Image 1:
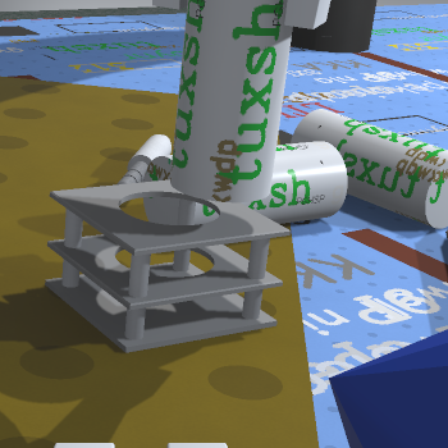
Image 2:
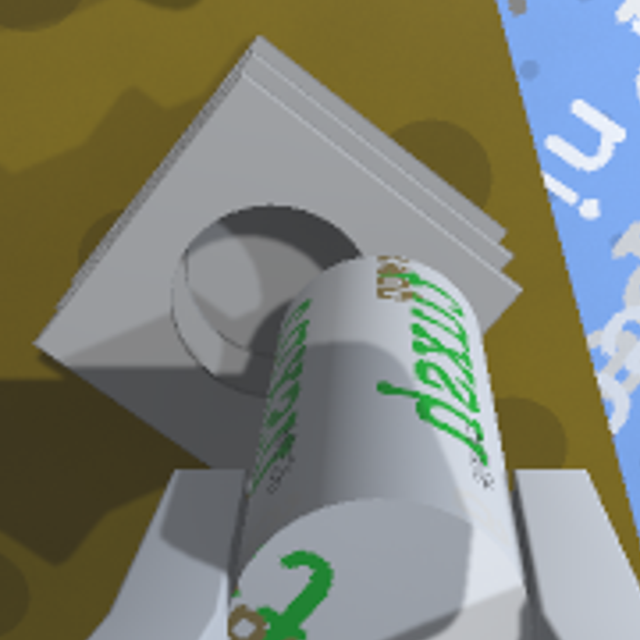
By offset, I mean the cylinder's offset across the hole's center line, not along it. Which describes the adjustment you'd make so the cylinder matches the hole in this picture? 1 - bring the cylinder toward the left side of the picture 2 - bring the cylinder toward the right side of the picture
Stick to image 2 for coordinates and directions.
1

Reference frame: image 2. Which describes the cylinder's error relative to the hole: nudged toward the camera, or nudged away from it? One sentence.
It's nudged away from the camera.
